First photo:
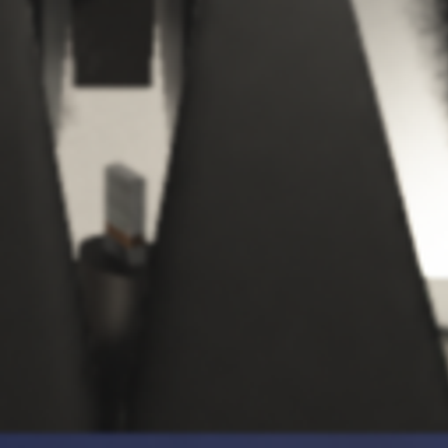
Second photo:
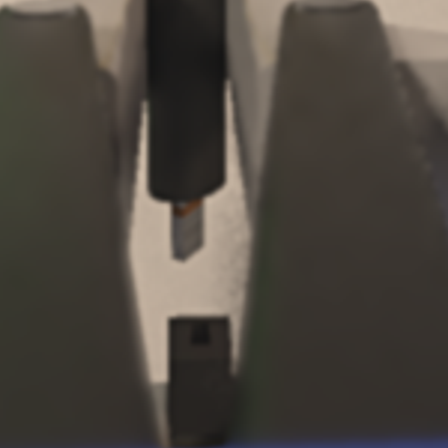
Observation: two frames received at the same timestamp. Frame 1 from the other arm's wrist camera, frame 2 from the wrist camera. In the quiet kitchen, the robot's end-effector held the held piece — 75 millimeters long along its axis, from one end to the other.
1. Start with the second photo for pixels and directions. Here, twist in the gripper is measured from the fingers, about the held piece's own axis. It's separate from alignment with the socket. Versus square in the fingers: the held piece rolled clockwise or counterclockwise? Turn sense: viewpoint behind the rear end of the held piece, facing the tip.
clockwise
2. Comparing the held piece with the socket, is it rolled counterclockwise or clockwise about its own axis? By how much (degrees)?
Unclear from this view: probably between 42.0° clockwise and 10.0° clockwise. A closer look or another angle would help.
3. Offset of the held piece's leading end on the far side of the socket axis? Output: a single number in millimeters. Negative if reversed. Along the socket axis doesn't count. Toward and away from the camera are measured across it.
+0.1
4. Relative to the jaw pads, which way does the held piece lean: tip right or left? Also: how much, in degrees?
left, 0.4°
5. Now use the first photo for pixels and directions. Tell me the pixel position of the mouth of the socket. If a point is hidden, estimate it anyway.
[112, 71]
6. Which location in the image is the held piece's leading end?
[124, 170]
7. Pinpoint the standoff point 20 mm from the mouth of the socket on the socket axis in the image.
[112, 268]
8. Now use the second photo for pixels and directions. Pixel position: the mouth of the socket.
[199, 334]
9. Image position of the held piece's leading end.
[188, 252]
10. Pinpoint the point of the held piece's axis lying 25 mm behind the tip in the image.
[186, 46]
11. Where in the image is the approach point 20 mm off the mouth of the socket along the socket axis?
[197, 170]
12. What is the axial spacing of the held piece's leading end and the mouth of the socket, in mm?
10.1 mm
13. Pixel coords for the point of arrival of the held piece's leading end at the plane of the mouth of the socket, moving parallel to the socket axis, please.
[189, 334]
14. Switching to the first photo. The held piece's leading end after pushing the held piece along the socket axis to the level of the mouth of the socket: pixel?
[124, 70]
